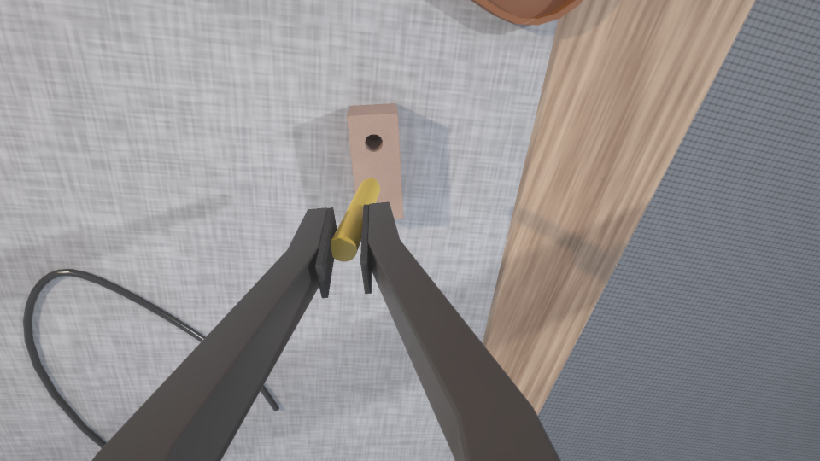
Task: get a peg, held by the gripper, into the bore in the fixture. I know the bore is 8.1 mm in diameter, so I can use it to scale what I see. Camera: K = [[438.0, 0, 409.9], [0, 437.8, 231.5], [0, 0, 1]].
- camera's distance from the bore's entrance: 20.2 cm
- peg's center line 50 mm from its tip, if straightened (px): (370, 249)
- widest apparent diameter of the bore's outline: 18 px
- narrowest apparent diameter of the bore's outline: 17 px
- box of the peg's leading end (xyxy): [364, 178, 378, 191]
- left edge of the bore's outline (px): (364, 142)
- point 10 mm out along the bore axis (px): (373, 149)

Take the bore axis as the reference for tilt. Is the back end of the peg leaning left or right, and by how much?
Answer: Left, 8°

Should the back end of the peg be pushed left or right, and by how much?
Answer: Right, 8°

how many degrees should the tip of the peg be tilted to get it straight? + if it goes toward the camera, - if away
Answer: +2°

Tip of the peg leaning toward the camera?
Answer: No
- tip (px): (371, 184)
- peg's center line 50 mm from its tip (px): (345, 242)
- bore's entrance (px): (373, 143)
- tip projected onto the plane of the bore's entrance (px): (372, 156)

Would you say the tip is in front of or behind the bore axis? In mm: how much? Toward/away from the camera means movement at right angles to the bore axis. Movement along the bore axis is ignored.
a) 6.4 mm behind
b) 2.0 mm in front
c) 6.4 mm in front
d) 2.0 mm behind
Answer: a

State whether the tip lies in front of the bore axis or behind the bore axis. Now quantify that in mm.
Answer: behind, 6.4 mm
